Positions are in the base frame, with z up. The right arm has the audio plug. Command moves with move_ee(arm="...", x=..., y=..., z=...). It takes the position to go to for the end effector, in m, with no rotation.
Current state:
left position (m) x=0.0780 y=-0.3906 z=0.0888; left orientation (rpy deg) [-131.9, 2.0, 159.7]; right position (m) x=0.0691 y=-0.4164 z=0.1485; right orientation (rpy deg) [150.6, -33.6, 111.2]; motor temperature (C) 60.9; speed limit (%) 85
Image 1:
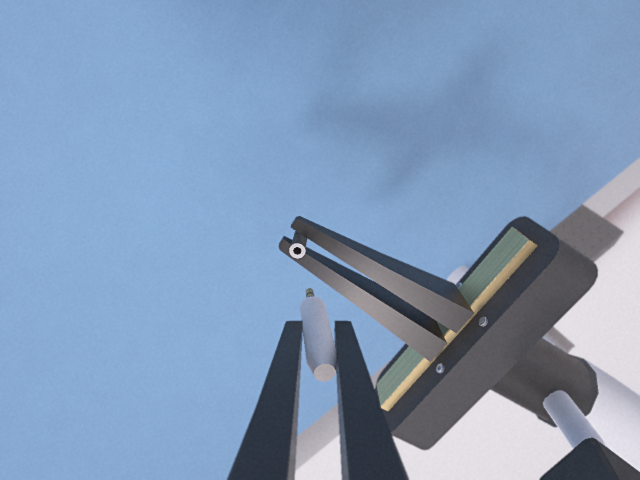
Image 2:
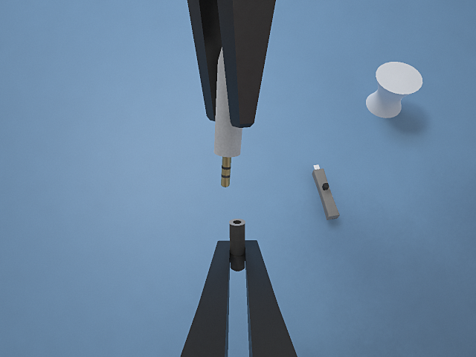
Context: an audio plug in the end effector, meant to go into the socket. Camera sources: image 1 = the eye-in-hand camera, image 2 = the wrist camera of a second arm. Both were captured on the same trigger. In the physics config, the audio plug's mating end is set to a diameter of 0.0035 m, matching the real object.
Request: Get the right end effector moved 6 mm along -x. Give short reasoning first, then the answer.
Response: Now at x=0.0691 y=-0.4164 z=0.1485
Move by x=-0.0060 y=0.0000 z=0.0000
x: 0.0691 - 0.0060 = 0.0631
y: -0.4164 + 0.0000 = -0.4164
z: 0.1485 + 0.0000 = 0.1485
Final answer: move_ee(arm="right", x=0.0631, y=-0.4164, z=0.1485)
